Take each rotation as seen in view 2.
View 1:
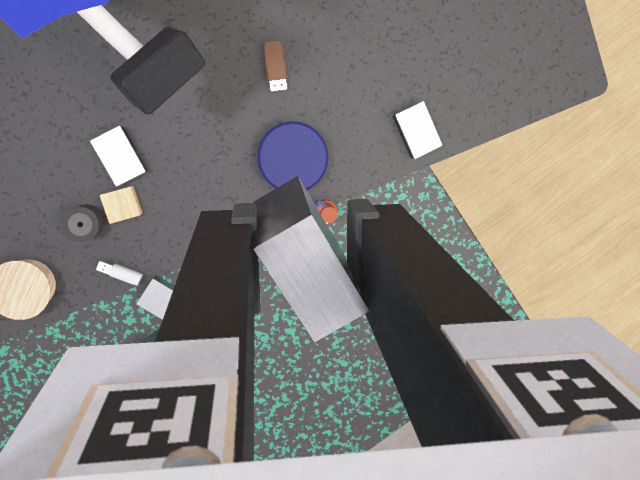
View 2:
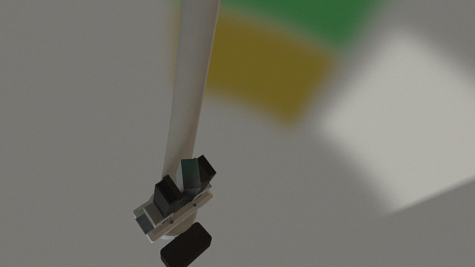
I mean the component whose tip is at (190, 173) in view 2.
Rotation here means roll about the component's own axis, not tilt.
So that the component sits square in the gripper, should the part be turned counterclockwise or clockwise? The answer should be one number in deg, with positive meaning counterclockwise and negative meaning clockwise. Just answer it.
29

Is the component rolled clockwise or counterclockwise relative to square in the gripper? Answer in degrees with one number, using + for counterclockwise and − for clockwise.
-29
